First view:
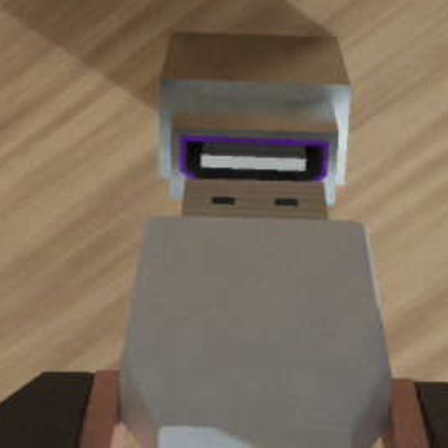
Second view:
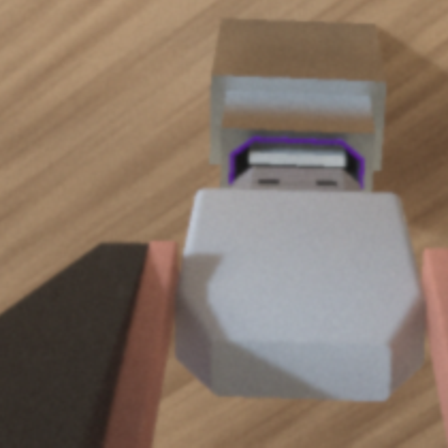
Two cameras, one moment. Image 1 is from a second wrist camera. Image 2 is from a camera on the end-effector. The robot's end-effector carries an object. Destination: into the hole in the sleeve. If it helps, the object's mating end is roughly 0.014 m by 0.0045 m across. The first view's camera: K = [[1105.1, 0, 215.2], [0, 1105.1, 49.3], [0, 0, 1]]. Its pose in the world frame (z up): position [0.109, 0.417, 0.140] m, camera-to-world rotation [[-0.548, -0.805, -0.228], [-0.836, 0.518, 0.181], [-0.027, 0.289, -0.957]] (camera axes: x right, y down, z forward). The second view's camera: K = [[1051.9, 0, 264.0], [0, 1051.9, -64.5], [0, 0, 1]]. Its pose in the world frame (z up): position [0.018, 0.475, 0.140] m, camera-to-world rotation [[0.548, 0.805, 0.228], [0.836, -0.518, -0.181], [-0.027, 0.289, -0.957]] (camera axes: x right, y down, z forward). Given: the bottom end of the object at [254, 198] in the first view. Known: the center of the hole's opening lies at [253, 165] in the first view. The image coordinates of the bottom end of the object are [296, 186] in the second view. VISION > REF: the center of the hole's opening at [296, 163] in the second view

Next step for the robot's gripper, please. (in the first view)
Swing the object's back end 7 degrees toward the viewer, pivoting on its leading end. Move the object 0.8 mm toward the viewer. Then slide it straight in.
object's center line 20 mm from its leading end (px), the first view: [254, 321]
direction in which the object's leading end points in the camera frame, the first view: [0.03, -0.40, 0.91]
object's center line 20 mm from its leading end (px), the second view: [298, 274]
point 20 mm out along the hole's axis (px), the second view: [297, 263]
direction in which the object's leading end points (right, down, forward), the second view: [0.02, -0.17, 0.99]
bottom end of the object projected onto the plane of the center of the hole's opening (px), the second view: [296, 157]
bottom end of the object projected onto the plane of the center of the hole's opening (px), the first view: [253, 172]
